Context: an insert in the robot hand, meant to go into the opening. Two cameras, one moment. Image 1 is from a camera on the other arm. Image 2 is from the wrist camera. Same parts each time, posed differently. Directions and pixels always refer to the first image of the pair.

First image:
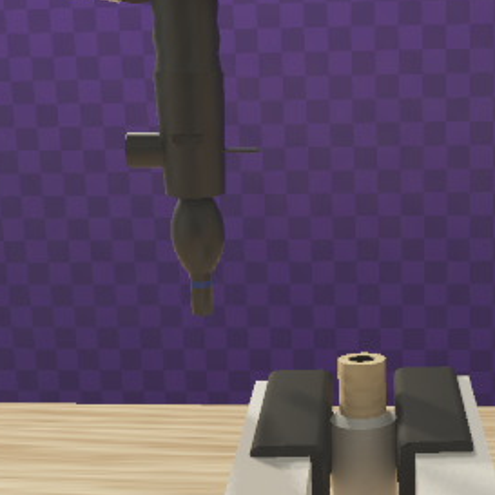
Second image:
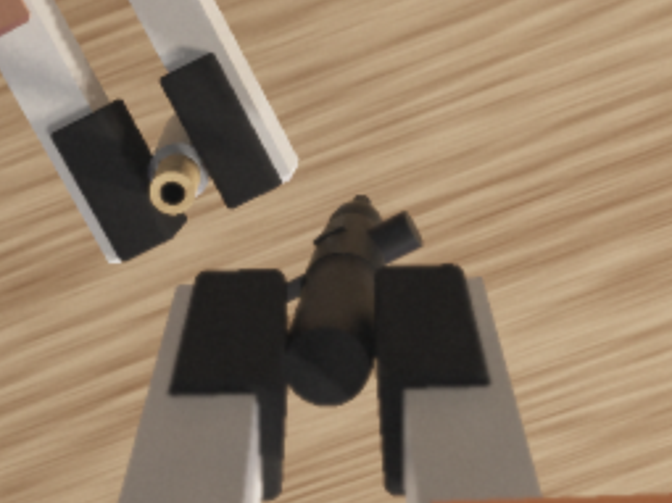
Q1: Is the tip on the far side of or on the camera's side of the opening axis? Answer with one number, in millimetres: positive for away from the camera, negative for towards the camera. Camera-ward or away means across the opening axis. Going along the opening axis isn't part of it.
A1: +17.0
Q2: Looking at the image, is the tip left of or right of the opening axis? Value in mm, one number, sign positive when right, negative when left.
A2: -24.9
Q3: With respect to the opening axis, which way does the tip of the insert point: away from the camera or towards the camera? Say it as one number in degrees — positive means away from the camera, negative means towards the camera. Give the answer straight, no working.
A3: +8
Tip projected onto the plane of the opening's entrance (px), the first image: (204,342)
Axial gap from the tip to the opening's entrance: 5.1 mm

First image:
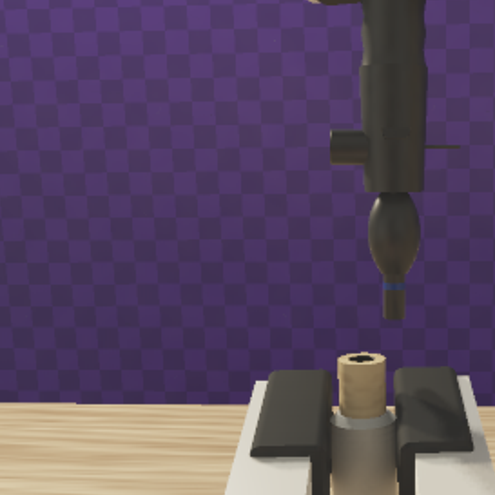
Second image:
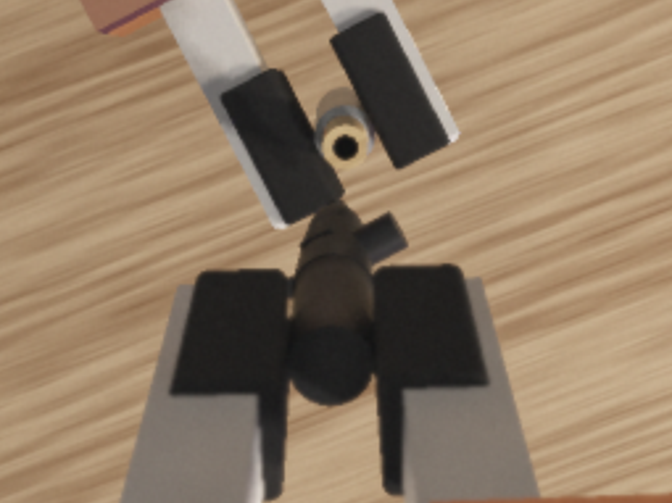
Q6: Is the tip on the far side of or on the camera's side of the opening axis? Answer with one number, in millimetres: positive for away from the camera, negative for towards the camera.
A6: +7.3
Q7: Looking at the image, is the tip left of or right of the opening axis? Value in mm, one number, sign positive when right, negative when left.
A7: +5.3
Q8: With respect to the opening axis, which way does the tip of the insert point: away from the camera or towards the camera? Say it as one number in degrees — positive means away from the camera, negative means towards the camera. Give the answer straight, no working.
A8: 0
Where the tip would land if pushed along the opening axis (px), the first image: (395,346)
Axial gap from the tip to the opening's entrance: 4.8 mm
